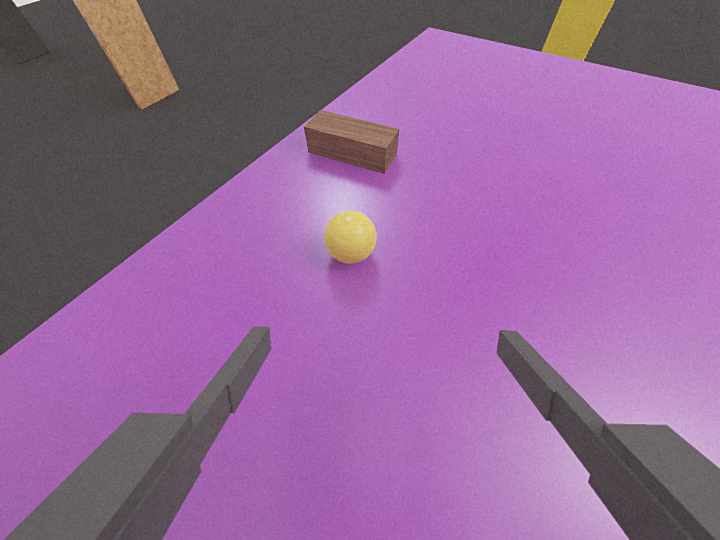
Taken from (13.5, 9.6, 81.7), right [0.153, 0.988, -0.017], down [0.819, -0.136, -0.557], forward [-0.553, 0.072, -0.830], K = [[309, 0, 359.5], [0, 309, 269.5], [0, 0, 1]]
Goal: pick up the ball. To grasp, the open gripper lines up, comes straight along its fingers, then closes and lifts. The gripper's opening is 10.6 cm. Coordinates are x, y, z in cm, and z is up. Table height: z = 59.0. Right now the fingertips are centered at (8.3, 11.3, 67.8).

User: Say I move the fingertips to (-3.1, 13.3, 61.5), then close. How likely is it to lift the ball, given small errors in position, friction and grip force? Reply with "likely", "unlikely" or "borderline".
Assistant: borderline
